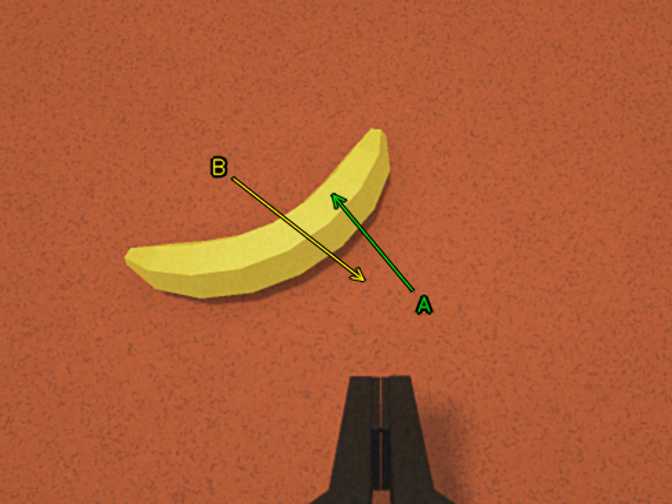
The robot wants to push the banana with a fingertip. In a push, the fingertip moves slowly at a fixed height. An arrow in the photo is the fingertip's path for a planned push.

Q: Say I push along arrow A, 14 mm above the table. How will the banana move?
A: It slides, and turns counterclockwise by about 20° (seen from above).
